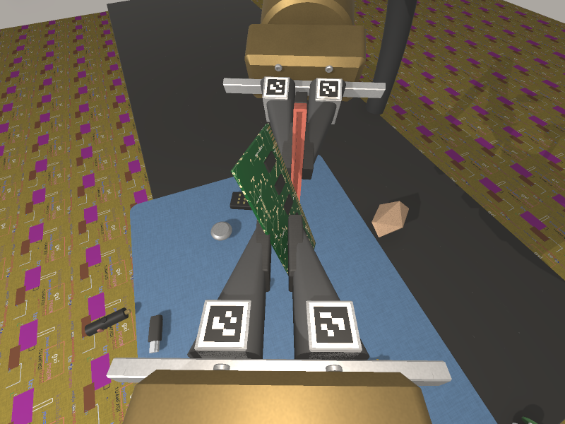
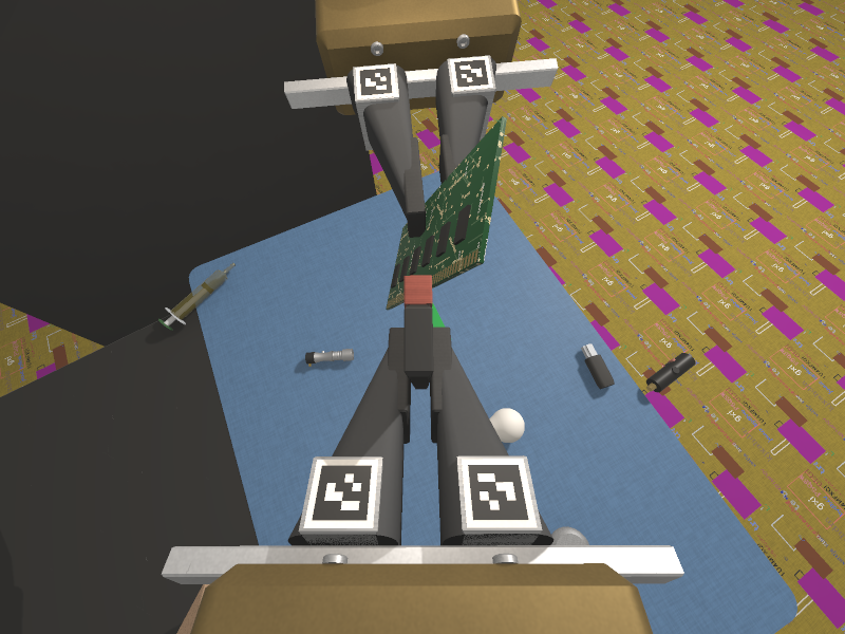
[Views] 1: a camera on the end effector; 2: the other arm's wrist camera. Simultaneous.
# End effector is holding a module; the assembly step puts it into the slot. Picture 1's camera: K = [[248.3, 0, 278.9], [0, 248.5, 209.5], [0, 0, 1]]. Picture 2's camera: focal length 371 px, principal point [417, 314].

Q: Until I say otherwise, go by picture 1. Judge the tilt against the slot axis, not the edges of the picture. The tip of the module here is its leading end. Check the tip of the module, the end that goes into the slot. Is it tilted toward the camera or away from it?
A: Away from it
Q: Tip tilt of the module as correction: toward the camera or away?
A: As correction, the tip should be tilted 2° toward the camera.
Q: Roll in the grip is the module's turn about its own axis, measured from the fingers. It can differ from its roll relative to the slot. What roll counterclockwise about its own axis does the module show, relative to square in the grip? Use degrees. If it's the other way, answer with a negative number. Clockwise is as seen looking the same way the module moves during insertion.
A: 21
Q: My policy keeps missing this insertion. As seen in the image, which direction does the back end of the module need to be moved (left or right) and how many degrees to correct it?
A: Right, 11 degrees
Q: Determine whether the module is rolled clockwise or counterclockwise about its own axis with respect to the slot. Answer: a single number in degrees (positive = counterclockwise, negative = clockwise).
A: 21
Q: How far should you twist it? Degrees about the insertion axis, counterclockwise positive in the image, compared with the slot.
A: -21
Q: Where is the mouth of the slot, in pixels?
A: [296, 183]
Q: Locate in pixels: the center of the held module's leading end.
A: [295, 193]
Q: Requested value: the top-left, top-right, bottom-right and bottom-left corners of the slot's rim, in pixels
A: [297, 115], [302, 116], [294, 228], [291, 228]
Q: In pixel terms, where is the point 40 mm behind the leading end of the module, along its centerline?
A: [276, 242]
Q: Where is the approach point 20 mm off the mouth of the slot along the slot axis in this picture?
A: [294, 204]
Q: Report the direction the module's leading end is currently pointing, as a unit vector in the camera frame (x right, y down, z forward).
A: [0.28, -0.66, 0.69]
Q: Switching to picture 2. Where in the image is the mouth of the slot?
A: [419, 318]
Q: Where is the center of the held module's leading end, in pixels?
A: [419, 293]
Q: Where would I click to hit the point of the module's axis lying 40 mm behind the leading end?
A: [438, 197]
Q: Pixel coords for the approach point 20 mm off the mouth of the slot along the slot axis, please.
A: [419, 267]
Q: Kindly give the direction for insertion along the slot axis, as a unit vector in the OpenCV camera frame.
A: [0.01, 0.97, -0.23]
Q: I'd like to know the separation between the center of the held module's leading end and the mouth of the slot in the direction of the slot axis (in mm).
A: 9.6 mm
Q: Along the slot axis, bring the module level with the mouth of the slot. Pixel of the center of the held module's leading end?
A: [419, 318]
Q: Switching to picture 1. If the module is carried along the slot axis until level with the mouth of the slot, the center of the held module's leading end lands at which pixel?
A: [295, 183]
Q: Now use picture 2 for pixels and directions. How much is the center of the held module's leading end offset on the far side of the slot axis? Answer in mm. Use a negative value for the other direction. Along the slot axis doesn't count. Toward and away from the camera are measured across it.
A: 0.1
